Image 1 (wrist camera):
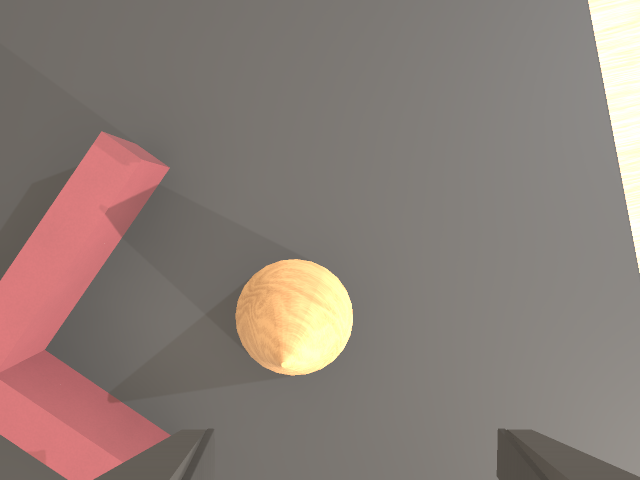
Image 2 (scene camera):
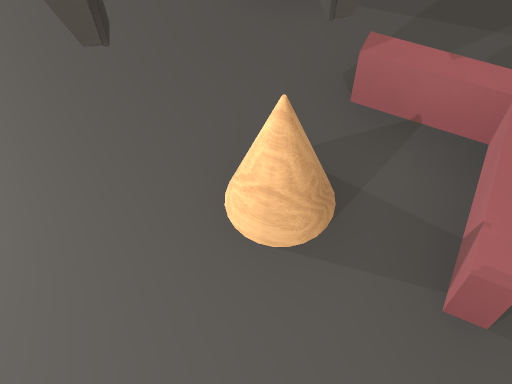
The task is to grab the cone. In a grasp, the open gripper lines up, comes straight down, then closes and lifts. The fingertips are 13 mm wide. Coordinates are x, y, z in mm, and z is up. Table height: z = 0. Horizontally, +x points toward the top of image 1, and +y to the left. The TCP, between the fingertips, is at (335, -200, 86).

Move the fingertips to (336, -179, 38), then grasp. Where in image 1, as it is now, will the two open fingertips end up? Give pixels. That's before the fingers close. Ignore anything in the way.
(186, 382) and (388, 382)

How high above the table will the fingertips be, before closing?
38 mm

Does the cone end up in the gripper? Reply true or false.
false

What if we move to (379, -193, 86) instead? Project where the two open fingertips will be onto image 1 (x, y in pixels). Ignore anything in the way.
(188, 282) and (475, 283)

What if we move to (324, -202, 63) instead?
(239, 450) and (475, 449)
